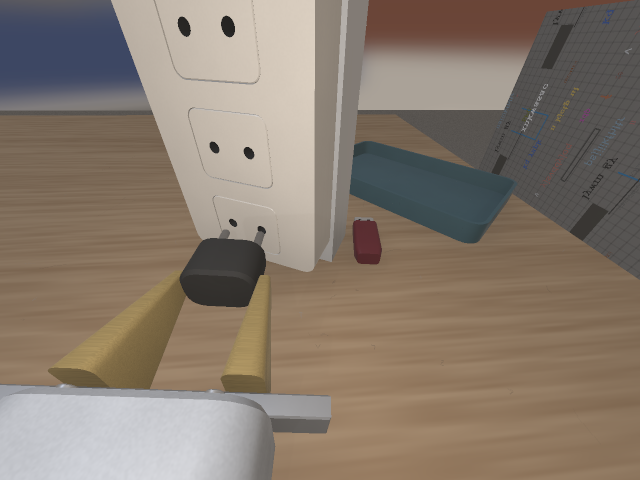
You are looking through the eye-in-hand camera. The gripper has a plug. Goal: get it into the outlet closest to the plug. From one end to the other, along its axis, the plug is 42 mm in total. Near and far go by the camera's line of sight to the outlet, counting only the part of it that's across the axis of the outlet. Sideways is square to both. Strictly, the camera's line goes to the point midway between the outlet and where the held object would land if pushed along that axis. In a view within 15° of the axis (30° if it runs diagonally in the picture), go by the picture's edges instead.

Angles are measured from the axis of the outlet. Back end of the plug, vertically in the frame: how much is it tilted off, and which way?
14.7°, down
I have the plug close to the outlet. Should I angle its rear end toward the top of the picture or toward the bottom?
Top
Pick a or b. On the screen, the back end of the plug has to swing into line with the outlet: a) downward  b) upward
b
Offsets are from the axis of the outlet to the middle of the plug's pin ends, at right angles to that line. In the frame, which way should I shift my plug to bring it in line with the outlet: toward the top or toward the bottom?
top
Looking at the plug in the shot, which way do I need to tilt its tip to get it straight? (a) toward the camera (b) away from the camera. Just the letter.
a
